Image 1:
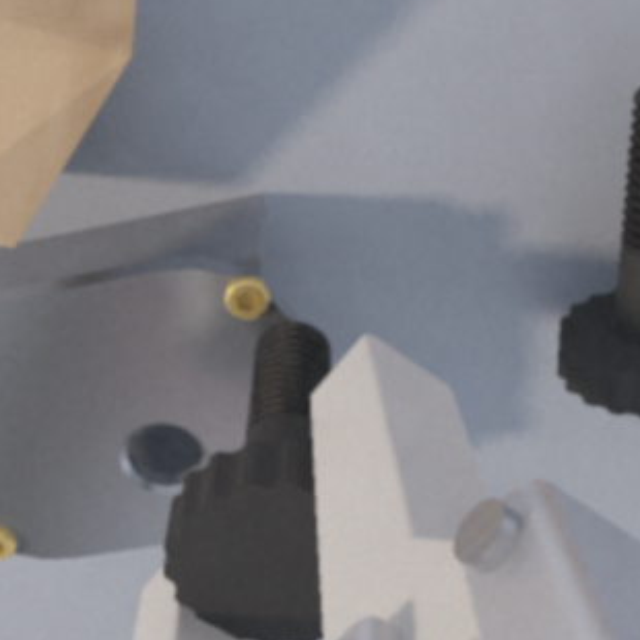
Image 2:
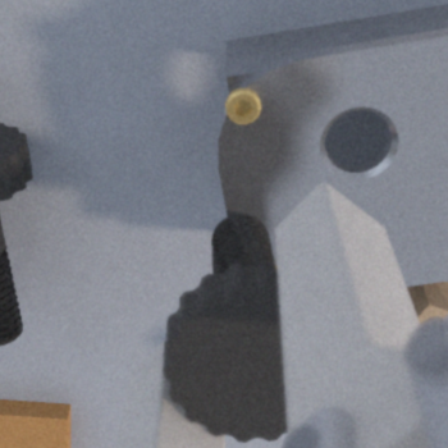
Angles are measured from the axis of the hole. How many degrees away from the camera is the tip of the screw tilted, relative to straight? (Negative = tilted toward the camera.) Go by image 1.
-4°
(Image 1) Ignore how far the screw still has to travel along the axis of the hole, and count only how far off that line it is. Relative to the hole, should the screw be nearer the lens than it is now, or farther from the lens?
Farther
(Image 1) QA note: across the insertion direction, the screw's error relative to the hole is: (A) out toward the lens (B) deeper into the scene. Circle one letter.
A
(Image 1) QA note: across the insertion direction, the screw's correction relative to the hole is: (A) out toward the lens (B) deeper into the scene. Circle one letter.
B
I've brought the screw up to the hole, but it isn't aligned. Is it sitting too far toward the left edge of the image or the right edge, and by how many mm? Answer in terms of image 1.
The right edge, 16 mm
